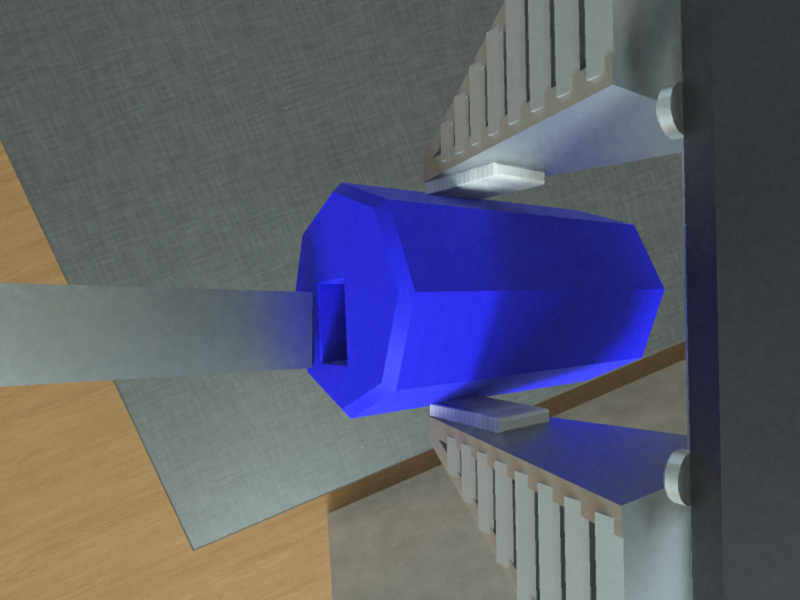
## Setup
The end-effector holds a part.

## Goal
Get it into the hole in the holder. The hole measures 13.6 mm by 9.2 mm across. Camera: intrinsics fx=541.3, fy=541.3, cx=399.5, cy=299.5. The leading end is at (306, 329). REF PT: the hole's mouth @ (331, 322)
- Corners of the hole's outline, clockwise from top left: (318, 283), (343, 279), (346, 364), (321, 362)
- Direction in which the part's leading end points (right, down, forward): [0.82, 0.02, 0.58]
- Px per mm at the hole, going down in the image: 6.0
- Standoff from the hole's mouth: 2.7 mm
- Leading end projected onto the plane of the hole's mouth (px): (320, 328)
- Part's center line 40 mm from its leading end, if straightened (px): (18, 344)
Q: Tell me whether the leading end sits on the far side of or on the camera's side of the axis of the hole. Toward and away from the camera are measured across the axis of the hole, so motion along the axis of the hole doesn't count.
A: Far side
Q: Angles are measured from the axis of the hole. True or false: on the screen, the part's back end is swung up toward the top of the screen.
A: True
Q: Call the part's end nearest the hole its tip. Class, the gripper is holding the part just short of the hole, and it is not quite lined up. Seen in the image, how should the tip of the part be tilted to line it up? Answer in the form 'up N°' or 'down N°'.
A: up 2°
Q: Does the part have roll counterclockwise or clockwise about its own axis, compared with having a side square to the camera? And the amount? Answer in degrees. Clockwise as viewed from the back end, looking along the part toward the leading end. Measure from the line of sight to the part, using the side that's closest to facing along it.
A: Clockwise, 2°
